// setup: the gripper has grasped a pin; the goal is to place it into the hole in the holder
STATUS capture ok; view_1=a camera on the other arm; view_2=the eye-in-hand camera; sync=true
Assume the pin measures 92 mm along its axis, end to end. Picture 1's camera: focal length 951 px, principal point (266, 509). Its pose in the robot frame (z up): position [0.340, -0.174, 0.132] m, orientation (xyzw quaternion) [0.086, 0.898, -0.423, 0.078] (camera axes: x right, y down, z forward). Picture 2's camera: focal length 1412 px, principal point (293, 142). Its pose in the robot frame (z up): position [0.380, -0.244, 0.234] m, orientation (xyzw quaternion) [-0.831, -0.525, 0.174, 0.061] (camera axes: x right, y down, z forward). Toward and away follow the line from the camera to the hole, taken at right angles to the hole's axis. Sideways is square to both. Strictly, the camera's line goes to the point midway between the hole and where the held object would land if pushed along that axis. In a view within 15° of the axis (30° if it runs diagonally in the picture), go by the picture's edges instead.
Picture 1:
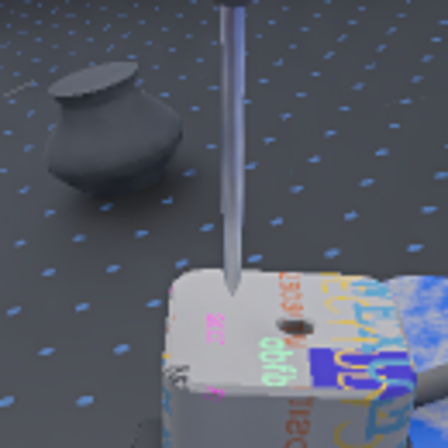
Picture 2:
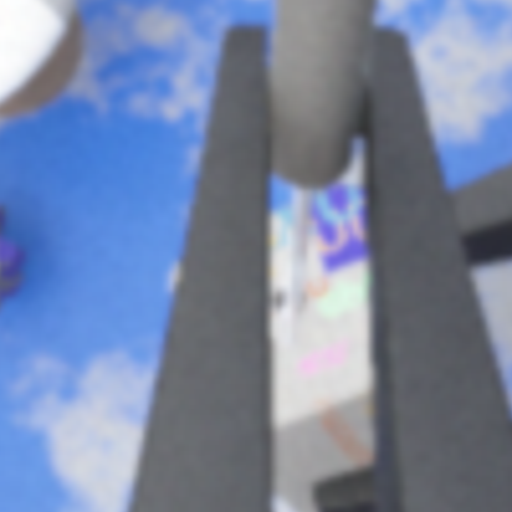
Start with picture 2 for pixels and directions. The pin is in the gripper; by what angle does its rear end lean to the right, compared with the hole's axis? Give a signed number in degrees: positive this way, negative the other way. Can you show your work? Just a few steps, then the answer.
Leading end at (287, 347)
50 mm back along its center line: (321, 46)
If it were straight, that would be at (92, 95)
The difference has a component of 211.5 px to the right
At about 12.63 px/mm, that's 211.5 / 12.63 = 16.7 mm
Its rear end leans asin(16.7 / 50) = 20° that way, so its leading end points to the left
Answer: 20

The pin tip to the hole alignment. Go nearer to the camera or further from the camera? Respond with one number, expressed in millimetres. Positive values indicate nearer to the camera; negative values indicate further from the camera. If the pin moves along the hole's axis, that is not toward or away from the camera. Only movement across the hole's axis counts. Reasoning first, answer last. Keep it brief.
Picture 2: leading end at (287, 347), hole at (289, 297)
Picture 1: leading end at (232, 295), hole at (296, 325)
Let g be the gap along the axis, d the offset away from picture 2's camera, and s the offset to the right in picture 2
s ≈ -3.4 mm
In picture 2 it looks -4.1 mm out along the axis: 0.52 g + 0.85 d + 0.02 s = -4.1
In picture 1 it looks 2.4 mm out along the axis: 0.88 g + 0.19 d - 0.44 s = 2.4
Solving: g = 2.4 mm, d = -6.2 mm
Answer: -6.2

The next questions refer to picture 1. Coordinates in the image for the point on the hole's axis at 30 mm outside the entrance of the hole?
(325, 17)

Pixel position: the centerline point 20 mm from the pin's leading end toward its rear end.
(232, 141)

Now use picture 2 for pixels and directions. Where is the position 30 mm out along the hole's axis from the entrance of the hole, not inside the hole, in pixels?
(192, 162)

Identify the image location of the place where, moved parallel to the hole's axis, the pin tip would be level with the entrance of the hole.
(293, 355)

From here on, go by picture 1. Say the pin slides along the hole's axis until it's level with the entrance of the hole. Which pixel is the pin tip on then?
(231, 315)
